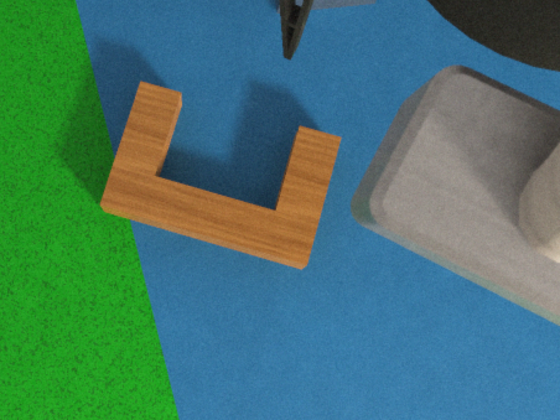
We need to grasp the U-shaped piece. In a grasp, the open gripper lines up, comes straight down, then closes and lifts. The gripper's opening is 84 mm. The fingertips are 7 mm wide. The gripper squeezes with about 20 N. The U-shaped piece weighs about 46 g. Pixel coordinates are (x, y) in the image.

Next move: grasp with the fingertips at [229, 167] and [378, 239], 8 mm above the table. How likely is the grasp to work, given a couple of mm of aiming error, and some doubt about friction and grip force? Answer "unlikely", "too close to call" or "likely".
likely
